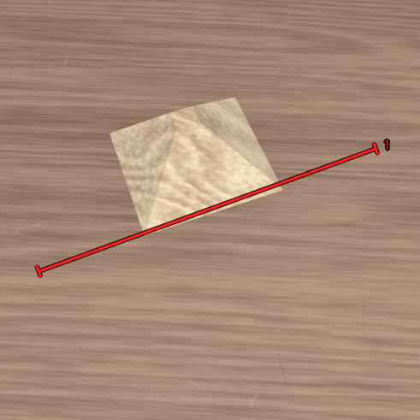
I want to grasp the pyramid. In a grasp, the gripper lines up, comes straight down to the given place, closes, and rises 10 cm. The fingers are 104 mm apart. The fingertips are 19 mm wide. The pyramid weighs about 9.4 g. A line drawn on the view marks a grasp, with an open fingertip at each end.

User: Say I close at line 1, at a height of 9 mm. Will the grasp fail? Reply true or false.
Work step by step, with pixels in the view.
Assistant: Open fingertips: (38, 271) and (375, 148)
Way in: clear.
Between the pads: nothing. They close 2 mm to the side of it.
Answer: true
